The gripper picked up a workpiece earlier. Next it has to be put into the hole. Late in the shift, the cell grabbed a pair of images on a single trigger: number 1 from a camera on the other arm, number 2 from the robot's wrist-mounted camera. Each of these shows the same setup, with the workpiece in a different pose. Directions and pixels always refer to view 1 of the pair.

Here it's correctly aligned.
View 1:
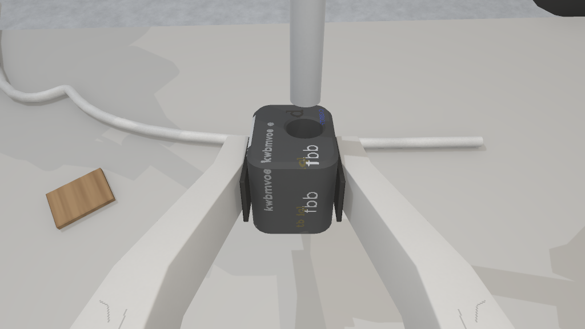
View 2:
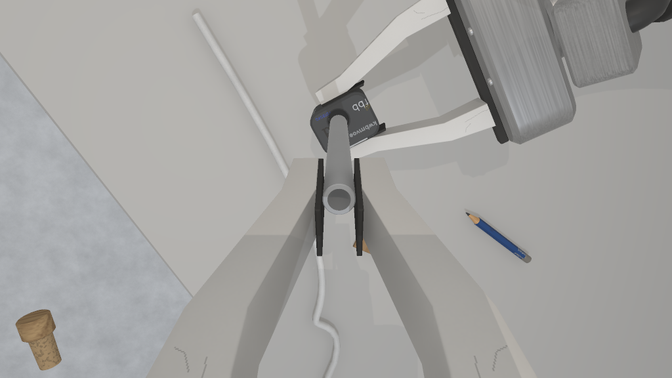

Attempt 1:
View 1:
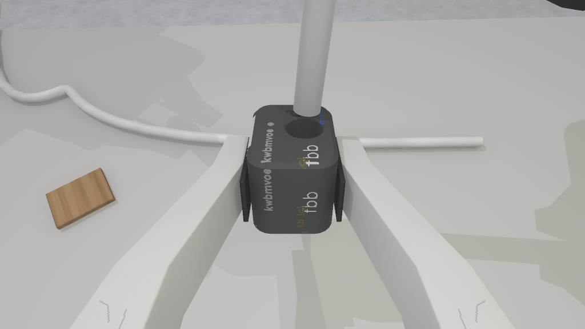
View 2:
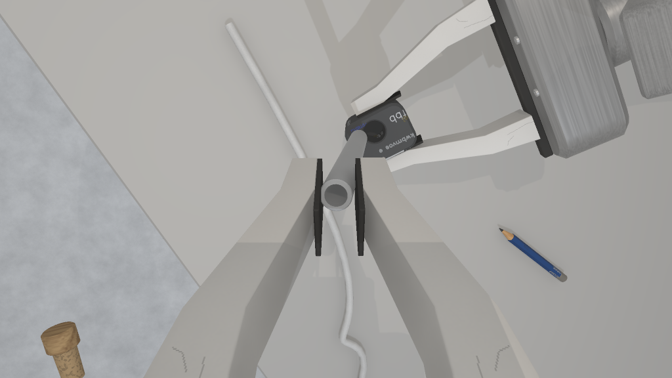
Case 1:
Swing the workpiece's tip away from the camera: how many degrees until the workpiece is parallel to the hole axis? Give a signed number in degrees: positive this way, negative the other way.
2.3
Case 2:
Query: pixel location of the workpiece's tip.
[306, 110]
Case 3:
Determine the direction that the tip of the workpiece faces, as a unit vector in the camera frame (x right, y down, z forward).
[-0.08, 0.80, 0.59]
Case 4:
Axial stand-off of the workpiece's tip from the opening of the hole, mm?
1 mm

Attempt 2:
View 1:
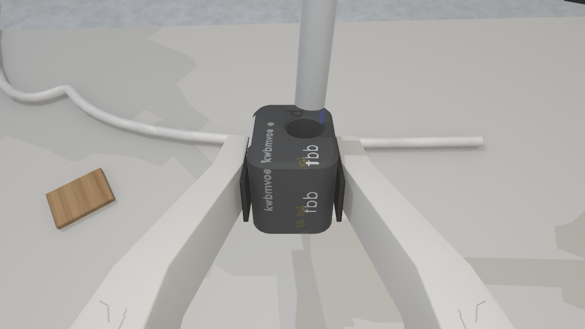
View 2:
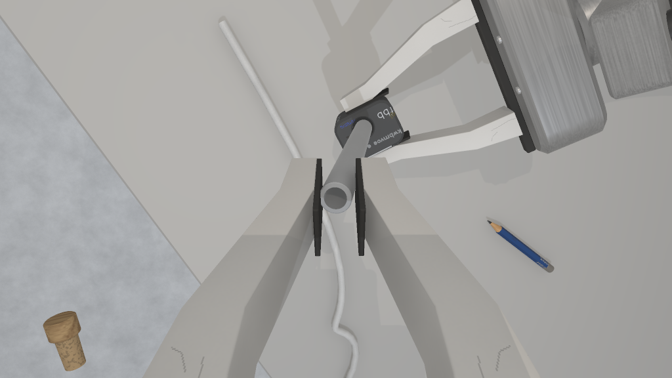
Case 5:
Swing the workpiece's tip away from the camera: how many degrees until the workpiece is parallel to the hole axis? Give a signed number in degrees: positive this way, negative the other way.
4.6
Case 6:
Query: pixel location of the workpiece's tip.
[309, 103]
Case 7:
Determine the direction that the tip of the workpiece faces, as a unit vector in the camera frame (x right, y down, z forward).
[-0.06, 0.82, 0.56]
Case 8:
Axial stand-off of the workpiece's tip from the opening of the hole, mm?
11 mm

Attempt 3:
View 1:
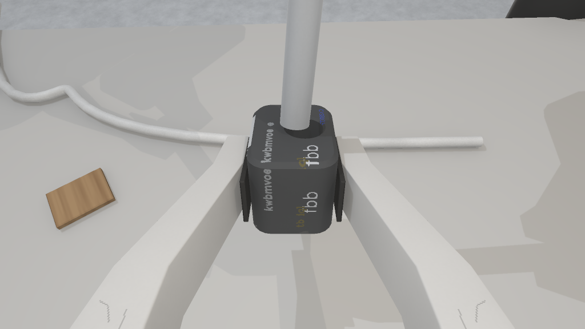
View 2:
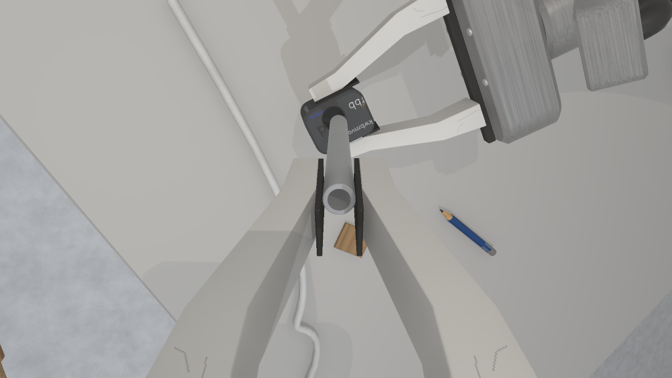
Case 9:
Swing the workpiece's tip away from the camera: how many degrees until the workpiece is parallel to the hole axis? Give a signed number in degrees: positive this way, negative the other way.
7.7
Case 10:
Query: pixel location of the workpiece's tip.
[294, 123]
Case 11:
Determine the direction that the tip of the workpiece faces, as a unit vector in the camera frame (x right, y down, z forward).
[-0.08, 0.85, 0.52]
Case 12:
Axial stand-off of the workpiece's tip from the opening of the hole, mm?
2 mm
